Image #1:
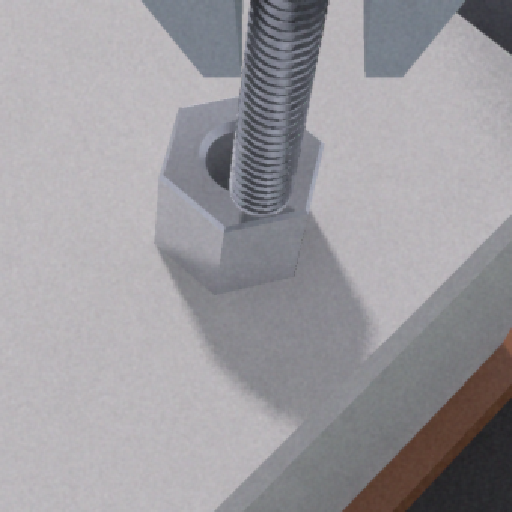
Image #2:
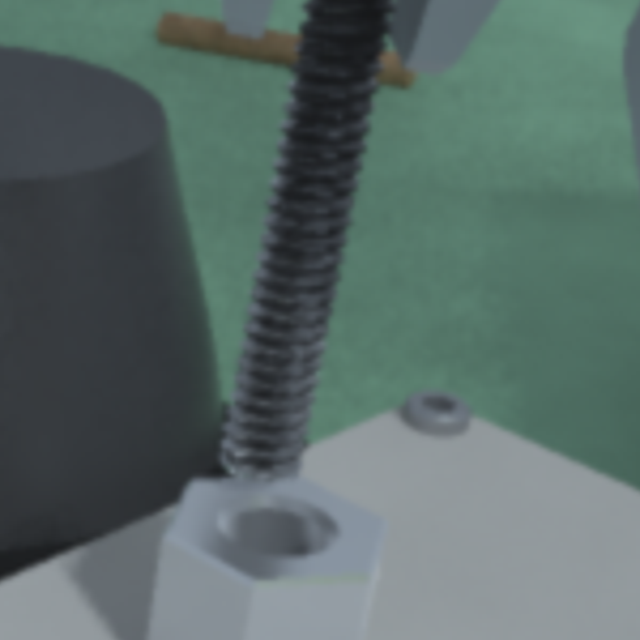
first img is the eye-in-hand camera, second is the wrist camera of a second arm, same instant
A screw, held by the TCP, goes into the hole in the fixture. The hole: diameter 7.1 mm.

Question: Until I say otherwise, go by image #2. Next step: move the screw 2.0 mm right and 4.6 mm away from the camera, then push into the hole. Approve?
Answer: No. That move goes the wrong way. Tilt the screw's rear end 5.2° towards the camera, pivoting on its tip. Move the screw 2.0 mm right and 4.6 mm towards the camera. Then guide it straight in.
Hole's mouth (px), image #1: [243, 158]
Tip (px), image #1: [260, 190]
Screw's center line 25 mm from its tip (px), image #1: [283, 37]
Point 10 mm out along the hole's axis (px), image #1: [253, 94]
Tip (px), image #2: [259, 467]
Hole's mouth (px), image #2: [277, 525]
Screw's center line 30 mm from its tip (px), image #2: [342, 39]
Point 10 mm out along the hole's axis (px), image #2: [300, 397]
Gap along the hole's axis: 1.9 mm
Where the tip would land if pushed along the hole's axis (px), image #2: [255, 490]
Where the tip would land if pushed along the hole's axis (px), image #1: [258, 201]
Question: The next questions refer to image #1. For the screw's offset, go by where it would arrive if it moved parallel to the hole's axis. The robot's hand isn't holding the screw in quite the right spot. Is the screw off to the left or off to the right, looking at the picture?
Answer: It's off to the right.
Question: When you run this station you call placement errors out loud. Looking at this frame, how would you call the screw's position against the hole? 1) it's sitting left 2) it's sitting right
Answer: 2
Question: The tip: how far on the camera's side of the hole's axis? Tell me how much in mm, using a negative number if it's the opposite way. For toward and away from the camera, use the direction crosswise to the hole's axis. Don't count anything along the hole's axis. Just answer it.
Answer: 4.5
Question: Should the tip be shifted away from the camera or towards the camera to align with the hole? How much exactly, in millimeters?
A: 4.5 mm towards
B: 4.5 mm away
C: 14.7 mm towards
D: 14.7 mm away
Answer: B
